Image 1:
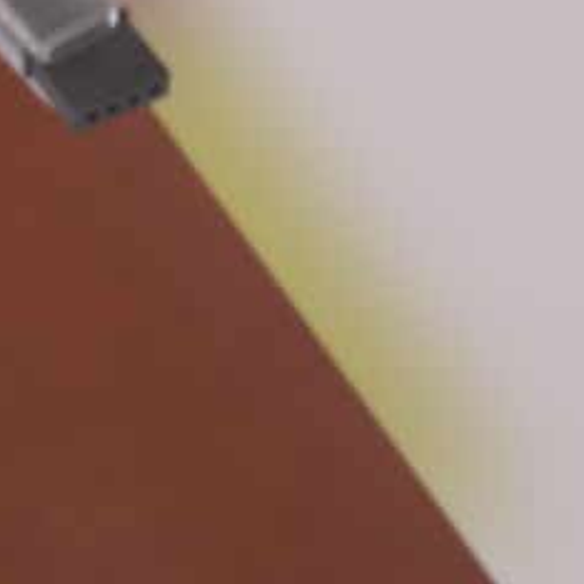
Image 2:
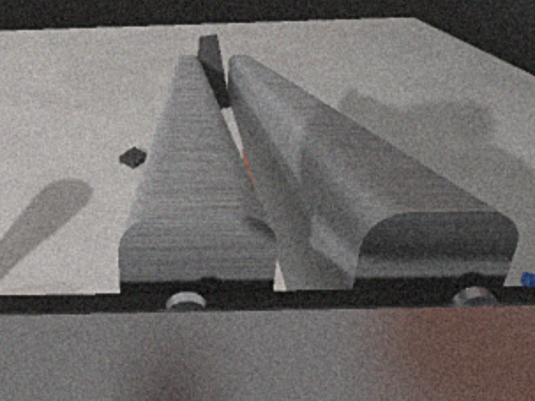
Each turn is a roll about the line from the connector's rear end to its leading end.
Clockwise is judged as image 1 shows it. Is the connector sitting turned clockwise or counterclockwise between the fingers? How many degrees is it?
clockwise, 13 deg
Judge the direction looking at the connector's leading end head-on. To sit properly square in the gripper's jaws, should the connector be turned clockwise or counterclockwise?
counterclockwise
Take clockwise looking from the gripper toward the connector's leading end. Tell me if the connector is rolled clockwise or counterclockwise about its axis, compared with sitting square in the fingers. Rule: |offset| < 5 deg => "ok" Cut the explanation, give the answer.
counterclockwise
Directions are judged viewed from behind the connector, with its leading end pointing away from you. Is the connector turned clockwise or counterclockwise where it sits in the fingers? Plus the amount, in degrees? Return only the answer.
counterclockwise, 13 deg
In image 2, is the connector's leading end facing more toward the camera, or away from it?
away
